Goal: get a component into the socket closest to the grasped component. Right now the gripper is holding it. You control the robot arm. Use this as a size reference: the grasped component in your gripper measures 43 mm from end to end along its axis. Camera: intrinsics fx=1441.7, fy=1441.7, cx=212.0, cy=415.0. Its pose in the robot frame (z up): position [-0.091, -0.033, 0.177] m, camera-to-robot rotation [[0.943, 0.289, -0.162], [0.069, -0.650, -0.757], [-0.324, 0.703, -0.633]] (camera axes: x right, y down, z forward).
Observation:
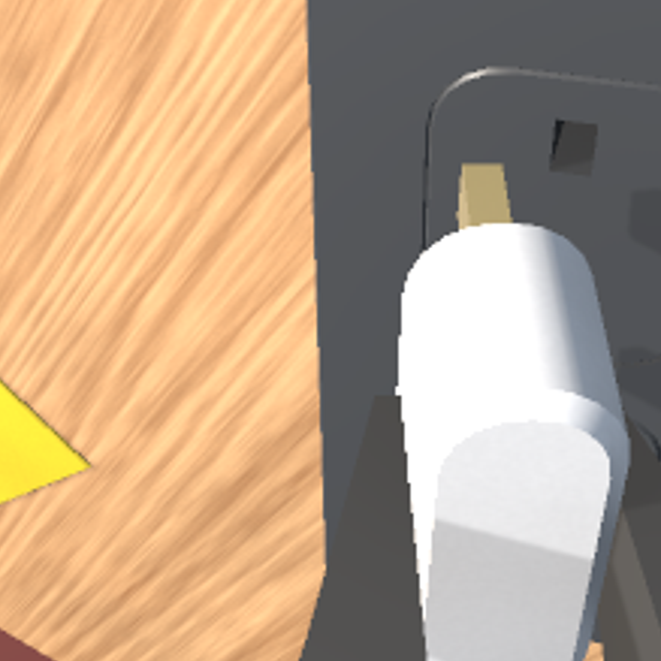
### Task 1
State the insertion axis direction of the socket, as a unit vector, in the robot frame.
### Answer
[0.00, 0.00, -1.00]
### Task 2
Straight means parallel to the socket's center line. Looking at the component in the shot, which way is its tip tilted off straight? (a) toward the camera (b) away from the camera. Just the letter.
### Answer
b
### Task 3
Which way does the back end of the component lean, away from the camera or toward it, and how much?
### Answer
Toward the camera, 6 degrees.
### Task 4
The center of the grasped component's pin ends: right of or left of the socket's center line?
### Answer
Left
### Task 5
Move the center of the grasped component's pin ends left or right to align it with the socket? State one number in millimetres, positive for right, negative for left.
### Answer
8.3
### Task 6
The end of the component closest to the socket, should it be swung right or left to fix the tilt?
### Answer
It should be swung right.
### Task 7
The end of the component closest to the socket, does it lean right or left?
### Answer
It leans left.
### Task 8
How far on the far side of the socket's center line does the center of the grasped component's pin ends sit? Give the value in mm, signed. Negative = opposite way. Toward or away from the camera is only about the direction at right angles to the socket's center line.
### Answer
-0.7
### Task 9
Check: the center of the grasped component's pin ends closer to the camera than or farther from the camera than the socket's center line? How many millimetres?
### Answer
Closer, 0.7 mm
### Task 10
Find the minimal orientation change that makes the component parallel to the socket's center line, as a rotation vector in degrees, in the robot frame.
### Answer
[6, -16, 0]
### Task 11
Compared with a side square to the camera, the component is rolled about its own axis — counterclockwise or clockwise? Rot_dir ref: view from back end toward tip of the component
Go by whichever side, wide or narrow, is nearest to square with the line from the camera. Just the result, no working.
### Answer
Clockwise
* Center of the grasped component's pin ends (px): [470, 271]
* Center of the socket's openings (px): [563, 228]
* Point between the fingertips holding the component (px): [489, 415]
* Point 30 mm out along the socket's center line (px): [512, 414]
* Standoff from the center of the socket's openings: 12.0 mm
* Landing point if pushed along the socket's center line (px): [493, 204]
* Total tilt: 16 degrees
